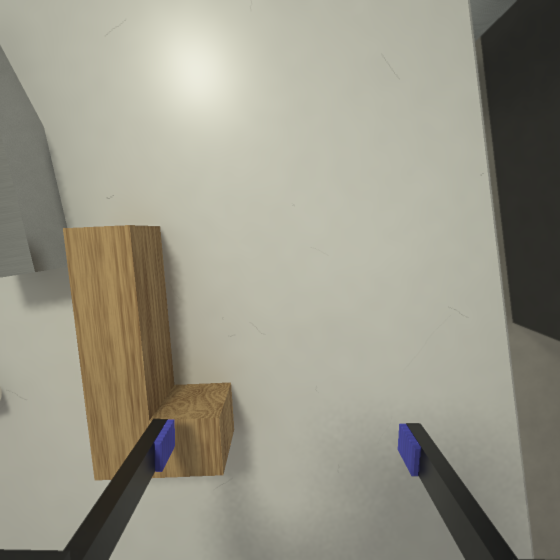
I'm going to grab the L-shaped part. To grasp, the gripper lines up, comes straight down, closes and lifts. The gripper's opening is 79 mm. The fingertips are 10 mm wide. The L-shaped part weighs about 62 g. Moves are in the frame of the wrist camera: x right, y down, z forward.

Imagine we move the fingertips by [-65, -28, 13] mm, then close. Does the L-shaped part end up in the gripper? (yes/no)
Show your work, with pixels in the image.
Open fingertips: [18, 347] and [220, 351]
Their height above the table: 29 mm
Way in: clear.
The fingers overlap it by 4 mm from their tips.
Width at the pads: 24 mm
Once gripped, the pads press on it head-on.
Weight: about 62 g
Center of mass: [144, 363], 12 mm horizontally from the middle of where it's gripped
The pads can hold that.
Answer: yes

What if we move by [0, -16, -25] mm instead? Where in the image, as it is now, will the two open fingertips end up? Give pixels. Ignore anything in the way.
[150, 413] and [425, 418]

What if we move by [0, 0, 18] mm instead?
[187, 414] and [383, 417]
